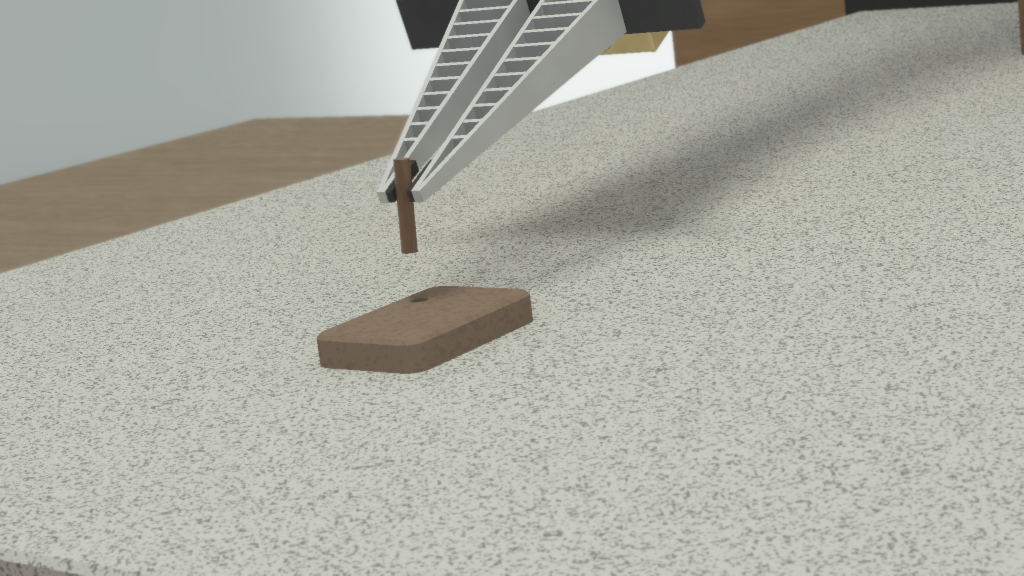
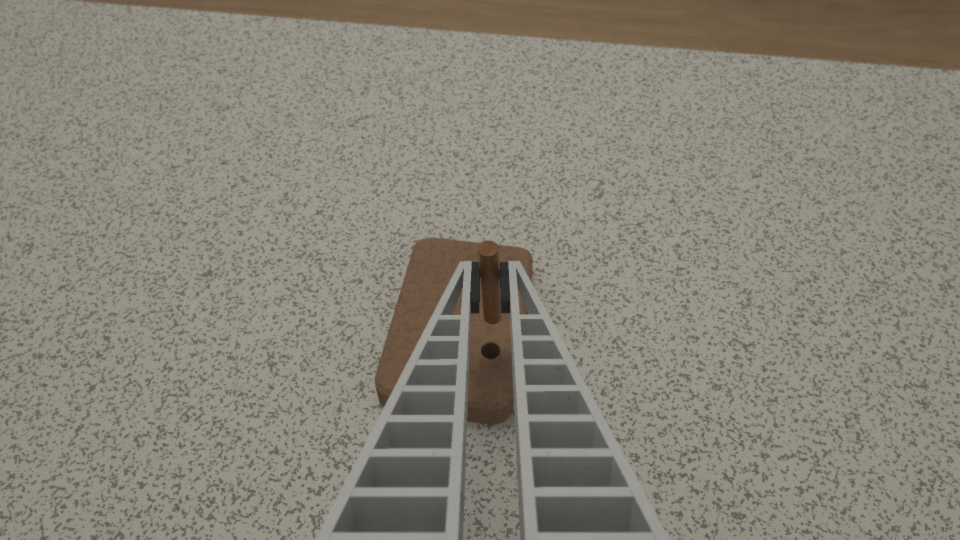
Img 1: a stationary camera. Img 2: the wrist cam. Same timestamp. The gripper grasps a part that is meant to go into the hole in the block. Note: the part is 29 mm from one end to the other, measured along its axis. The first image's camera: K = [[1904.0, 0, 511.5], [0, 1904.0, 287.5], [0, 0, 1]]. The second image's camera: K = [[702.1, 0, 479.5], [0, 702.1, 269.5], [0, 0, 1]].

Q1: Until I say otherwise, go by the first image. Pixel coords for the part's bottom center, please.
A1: (409, 252)

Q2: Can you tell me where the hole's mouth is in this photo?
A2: (419, 299)

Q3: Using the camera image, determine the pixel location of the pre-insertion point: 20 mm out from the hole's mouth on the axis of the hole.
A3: (410, 236)

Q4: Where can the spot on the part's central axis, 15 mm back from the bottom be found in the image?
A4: (405, 203)

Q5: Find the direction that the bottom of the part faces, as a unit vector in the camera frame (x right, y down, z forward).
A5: [0.07, 0.97, 0.21]

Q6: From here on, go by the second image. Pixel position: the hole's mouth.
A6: (490, 350)

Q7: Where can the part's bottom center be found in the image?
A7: (492, 316)

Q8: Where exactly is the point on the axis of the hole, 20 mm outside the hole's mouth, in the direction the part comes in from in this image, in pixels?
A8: (490, 308)

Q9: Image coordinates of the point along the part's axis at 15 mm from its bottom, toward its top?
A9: (490, 283)

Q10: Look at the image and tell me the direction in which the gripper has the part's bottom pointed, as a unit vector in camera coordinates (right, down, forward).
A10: [0.05, 0.63, 0.78]

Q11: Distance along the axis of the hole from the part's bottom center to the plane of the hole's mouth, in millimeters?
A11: 15.2 mm

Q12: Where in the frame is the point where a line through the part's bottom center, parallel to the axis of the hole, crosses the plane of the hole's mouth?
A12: (492, 348)

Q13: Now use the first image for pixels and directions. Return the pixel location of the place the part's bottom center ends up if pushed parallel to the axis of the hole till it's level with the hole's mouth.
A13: (416, 300)

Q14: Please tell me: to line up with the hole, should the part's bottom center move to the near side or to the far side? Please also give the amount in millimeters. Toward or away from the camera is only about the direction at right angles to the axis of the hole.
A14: 0.3 mm to the far side

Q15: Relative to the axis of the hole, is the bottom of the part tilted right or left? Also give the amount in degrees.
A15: 2.7 degrees left

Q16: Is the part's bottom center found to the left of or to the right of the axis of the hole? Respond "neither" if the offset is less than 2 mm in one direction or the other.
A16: neither

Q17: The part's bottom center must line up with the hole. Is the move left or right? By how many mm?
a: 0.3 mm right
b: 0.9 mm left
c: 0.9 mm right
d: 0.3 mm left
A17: c

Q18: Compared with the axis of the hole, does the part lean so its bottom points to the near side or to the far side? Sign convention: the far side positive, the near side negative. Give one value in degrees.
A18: -0.3

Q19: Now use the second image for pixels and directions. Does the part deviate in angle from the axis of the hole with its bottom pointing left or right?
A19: Right

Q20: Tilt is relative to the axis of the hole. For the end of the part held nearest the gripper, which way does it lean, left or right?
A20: left
